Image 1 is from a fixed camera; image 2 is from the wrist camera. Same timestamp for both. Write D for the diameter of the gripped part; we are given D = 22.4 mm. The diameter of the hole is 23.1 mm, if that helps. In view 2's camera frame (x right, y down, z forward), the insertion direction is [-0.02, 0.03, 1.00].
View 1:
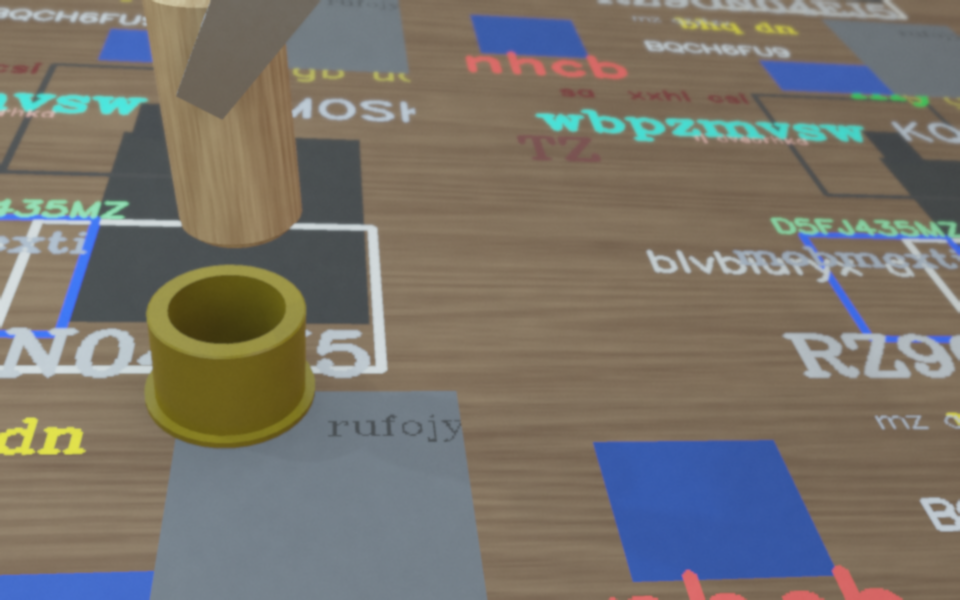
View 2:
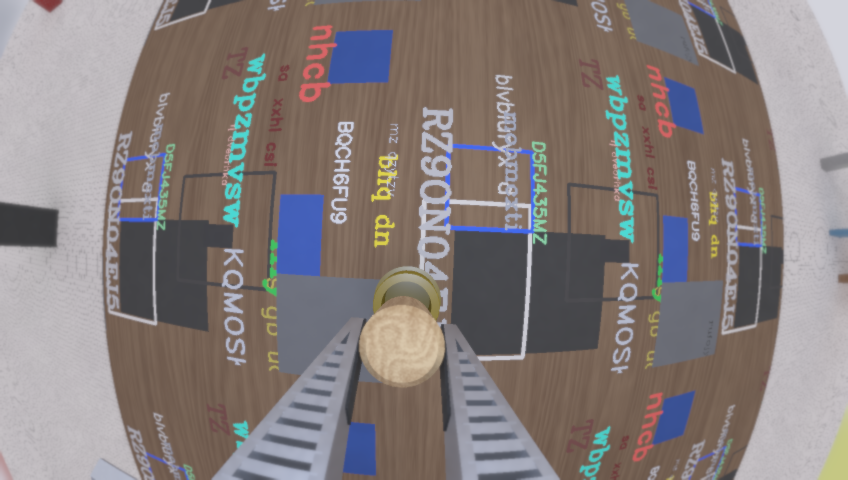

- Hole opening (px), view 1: (227, 308)
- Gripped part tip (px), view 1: (242, 222)
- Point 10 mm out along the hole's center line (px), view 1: (225, 266)
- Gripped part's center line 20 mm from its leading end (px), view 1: (229, 125)
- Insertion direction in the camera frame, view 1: [-0.10, 0.81, 0.58]
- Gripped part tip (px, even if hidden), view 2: (403, 323)
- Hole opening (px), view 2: (406, 306)
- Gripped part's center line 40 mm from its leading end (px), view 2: (402, 343)
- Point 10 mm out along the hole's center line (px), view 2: (405, 310)
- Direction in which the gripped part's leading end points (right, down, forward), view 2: [-0.05, 0.11, 0.99]
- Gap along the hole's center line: 21 mm
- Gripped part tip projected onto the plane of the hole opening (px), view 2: (405, 314)
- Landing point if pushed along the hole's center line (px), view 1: (245, 309)
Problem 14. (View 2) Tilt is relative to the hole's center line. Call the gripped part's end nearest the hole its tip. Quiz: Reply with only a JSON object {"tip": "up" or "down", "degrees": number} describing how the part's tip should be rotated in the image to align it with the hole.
{"tip": "up", "degrees": 5}
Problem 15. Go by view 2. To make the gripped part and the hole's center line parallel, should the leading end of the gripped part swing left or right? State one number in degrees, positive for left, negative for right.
-2
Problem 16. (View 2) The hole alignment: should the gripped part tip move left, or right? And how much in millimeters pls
0 mm
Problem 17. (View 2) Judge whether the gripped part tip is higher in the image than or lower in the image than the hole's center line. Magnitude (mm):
Lower, 4 mm
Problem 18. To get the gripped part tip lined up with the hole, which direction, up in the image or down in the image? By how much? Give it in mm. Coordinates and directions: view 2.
Up, 4 mm
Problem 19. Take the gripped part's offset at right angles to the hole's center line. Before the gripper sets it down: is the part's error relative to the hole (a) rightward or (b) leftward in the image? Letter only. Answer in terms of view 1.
a
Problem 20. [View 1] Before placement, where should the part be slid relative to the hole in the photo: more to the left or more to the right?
It should be slid more to the left.
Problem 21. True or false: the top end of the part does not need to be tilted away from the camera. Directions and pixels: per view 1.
True
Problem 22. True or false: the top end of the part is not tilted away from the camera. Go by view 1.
False
